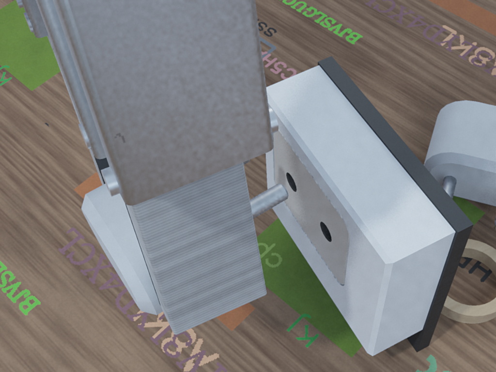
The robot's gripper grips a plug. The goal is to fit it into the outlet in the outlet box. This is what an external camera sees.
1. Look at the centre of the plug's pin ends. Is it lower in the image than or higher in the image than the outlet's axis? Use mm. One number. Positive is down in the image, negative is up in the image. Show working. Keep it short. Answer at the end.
Tip at x=264, y=171, outlet at x=308, y=206
Gap along the axis ≈ 11.4 mm
Pushed straight in, it lands at x=304, y=153
Its miss has a component of 49.6 px up in the image
Scale that way ≈ 3.75 px/mm
Offset = 49.6 / 3.75 = 13.2 mm
Final answer: -13.2

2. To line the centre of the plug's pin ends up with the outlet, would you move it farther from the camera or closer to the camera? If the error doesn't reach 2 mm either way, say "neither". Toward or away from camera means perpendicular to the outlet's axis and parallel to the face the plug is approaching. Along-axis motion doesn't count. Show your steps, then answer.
Tip at x=264, y=171, outlet at x=308, y=206
Gap along the axis ≈ 11.4 mm
Pushed straight in, it lands at x=304, y=153
Its miss has a component of 18.6 px closer to the camera
Scale that way ≈ 1.13 px/mm
Offset = 18.6 / 1.13 = 16.5 mm
Final answer: farther

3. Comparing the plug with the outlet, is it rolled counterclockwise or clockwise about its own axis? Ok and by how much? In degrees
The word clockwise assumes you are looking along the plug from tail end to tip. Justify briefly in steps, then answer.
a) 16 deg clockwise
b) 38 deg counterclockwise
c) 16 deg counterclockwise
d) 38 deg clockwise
Across its tip, its midline runs from x=263, y=165 to x=266, y=177
Matched to the outlet, that would run from x=264, y=166 to x=265, y=175
So it's rolled about 16° counterclockwise
Final answer: c

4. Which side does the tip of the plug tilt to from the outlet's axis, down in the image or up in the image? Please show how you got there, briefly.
Tip at x=264, y=171
30 mm back along its center line: x=161, y=229
If it were straight, that would be at x=156, y=220
The difference has a component of 10.9 px down in the image
At about 4.11 px/mm, that's 10.9 / 4.11 = 2.7 mm
Its tail end leans asin(2.7 / 30) = 5° that way, so its tip points up in the image
Final answer: up
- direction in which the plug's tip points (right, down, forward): [0.84, -0.48, 0.24]
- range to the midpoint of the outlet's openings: 20.6 cm
